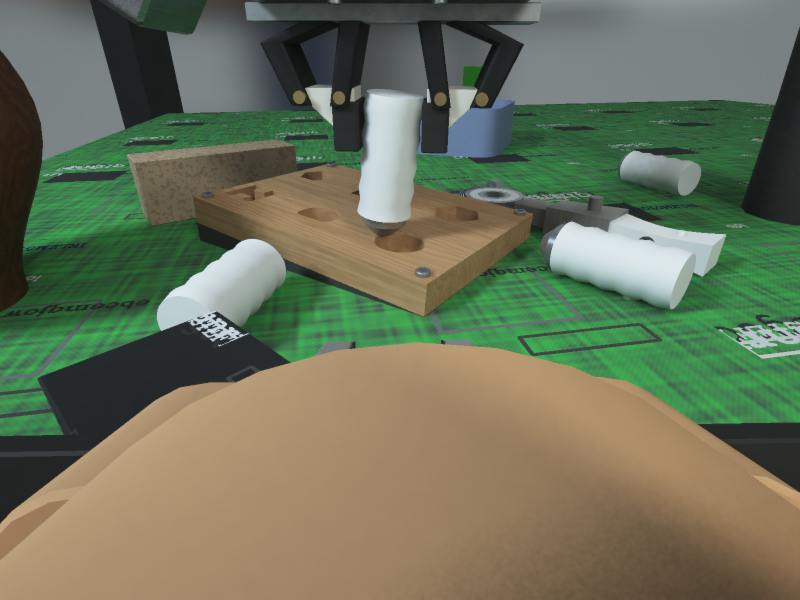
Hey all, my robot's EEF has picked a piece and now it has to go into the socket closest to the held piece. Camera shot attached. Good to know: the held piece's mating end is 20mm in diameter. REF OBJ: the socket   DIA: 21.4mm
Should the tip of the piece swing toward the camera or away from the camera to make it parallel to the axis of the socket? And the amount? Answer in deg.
Toward, 1.5 degrees

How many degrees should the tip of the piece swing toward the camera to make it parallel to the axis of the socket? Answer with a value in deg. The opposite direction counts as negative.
1.5

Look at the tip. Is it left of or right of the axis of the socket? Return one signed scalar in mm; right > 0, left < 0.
-8

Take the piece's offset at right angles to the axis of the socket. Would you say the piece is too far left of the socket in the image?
Yes

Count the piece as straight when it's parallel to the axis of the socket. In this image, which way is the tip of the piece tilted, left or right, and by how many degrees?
Left, 3.0 degrees

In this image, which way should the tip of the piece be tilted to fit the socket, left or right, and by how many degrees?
Right, 3.0 degrees

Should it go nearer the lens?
Yes

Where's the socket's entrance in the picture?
[400, 241]

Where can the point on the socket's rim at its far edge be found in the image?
[400, 232]

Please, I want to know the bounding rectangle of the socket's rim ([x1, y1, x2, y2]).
[376, 232, 424, 251]

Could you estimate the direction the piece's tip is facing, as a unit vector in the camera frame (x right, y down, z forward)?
[-0.10, 0.85, 0.52]

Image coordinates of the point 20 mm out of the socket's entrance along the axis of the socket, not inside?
[403, 197]

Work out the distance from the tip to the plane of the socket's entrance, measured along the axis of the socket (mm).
1 mm

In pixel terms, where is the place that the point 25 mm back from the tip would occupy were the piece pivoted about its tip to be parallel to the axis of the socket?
[384, 177]

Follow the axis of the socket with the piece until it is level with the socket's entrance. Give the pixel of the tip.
[382, 234]
